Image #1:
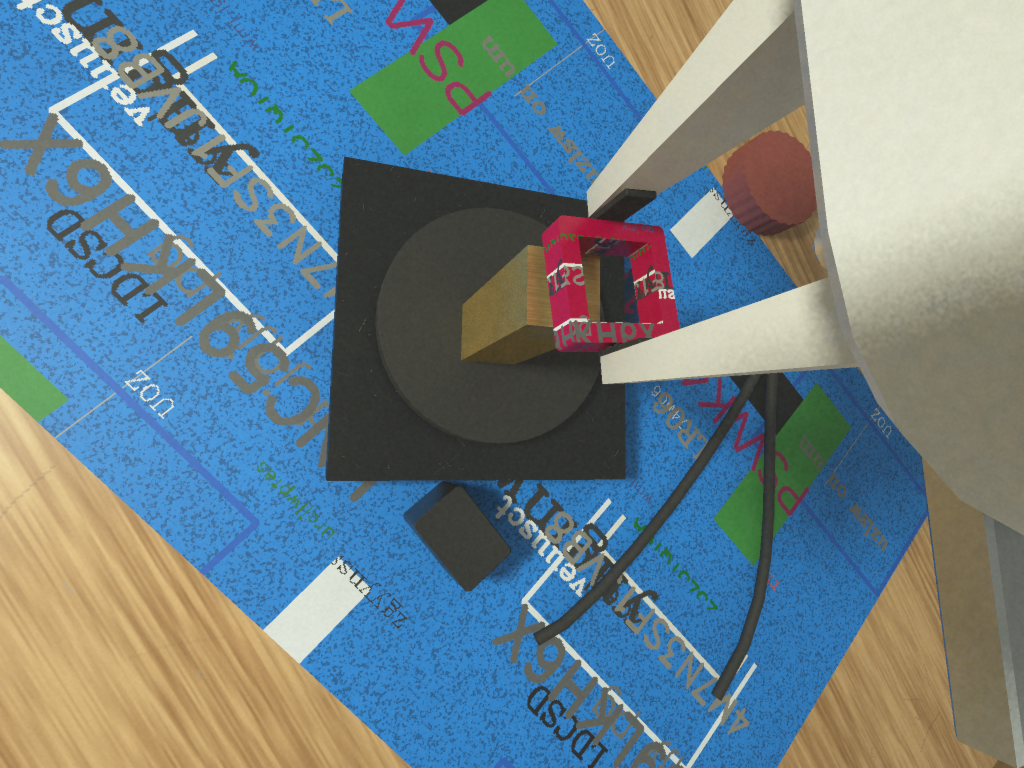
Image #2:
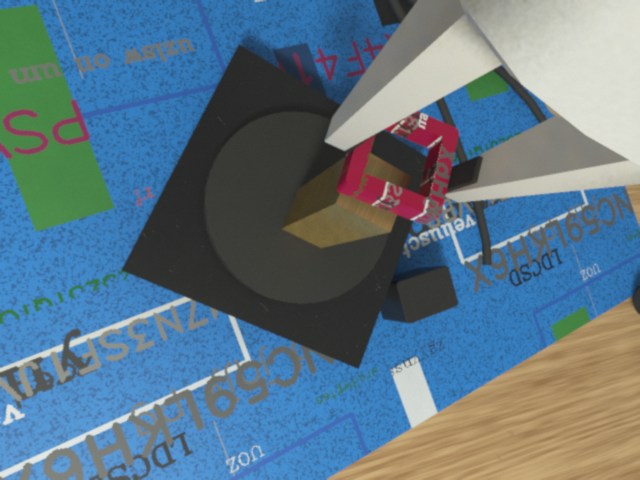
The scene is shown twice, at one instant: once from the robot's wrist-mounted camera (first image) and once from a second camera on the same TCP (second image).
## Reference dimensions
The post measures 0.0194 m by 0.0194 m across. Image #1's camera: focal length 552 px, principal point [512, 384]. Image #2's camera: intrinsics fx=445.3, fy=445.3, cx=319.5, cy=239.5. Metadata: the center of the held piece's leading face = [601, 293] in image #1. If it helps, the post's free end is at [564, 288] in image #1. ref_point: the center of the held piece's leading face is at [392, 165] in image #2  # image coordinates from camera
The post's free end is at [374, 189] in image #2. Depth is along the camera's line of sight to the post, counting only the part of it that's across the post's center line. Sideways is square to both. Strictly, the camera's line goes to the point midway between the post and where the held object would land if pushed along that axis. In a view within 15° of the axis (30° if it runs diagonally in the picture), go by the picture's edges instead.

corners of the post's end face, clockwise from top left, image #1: [527, 244], [600, 255], [600, 331], [526, 324]
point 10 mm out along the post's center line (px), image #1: [583, 277]
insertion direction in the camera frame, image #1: [-0.34, 0.10, 0.94]
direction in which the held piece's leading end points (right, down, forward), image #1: [-0.40, 0.20, 0.90]
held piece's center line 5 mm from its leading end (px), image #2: [400, 158]
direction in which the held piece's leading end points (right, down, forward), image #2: [-0.27, 0.20, 0.94]
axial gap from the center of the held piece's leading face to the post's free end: 3.6 mm
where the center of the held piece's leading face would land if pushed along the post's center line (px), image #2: [387, 168]
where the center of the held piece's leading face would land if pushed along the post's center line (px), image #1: [594, 296]
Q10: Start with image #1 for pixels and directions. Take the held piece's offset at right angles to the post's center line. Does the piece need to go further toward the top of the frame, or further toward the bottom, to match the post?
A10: Further toward the top
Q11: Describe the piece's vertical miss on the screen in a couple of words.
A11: Too far down
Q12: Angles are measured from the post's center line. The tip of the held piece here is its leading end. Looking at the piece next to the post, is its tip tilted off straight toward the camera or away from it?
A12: Its tip is tilted off toward the camera.
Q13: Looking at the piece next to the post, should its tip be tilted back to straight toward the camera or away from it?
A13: Its tip should be tilted back away from the camera.
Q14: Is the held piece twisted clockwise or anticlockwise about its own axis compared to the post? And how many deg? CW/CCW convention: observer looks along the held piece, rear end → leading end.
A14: 5° anticlockwise
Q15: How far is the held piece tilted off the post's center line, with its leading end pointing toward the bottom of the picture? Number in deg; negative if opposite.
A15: +3
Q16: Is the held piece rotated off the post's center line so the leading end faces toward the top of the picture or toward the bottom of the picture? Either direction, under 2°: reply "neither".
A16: down
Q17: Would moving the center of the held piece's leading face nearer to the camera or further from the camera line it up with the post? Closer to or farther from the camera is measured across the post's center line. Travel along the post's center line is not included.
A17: nearer
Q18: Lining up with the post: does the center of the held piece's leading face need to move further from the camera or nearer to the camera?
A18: nearer
